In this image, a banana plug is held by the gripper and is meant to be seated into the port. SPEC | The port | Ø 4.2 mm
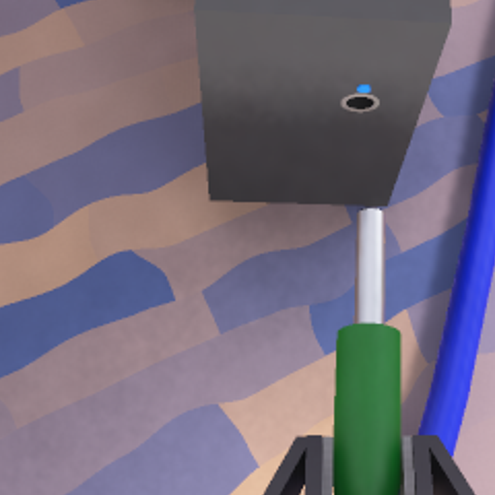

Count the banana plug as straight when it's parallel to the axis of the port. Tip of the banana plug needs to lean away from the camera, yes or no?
No
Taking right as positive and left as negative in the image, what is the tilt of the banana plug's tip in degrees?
1.6°
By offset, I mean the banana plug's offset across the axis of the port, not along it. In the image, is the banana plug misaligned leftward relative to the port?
No
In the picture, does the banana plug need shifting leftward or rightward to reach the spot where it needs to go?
It needs shifting leftward.
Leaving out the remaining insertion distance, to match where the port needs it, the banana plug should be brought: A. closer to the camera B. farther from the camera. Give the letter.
B
